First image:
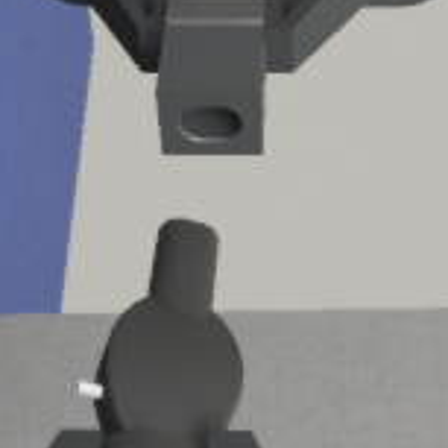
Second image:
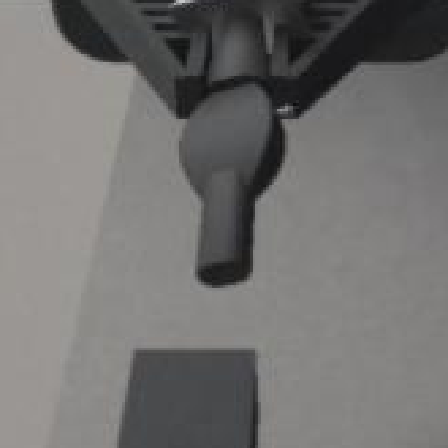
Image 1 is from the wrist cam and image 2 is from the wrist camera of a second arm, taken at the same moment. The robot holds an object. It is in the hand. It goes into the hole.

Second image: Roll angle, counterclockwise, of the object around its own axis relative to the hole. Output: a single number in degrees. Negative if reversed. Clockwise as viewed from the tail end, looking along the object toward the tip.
-19
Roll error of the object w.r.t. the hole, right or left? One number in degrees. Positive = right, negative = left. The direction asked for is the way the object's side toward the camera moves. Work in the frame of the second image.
-19
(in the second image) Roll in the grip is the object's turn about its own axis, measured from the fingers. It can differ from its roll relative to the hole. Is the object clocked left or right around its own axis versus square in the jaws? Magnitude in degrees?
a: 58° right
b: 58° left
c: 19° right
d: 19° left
d
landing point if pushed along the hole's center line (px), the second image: (212, 387)
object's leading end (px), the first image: (188, 236)
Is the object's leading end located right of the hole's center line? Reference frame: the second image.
yes
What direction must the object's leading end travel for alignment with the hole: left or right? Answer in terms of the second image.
left
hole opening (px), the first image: (210, 124)
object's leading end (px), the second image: (223, 274)
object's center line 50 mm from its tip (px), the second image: (241, 33)
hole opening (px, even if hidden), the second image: (198, 381)
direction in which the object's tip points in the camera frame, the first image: [0.01, -0.54, 0.84]
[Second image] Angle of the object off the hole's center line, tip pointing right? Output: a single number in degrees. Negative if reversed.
1
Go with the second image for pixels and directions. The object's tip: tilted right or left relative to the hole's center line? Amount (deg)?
right, 1°
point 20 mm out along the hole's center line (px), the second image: (211, 266)
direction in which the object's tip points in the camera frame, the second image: [0.00, 0.74, -0.68]
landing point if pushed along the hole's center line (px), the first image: (199, 130)
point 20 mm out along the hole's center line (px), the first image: (200, 233)
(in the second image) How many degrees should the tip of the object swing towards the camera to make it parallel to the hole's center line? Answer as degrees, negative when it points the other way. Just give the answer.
9
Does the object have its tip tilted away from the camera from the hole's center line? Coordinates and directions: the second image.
yes
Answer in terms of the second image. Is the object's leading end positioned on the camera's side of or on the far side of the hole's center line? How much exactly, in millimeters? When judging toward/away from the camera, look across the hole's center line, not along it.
far side, 0.8 mm
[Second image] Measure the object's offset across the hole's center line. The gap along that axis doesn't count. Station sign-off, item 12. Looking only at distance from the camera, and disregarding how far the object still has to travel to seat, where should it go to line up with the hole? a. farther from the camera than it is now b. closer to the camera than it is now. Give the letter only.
b
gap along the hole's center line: 19.5 mm
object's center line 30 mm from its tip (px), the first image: (163, 419)
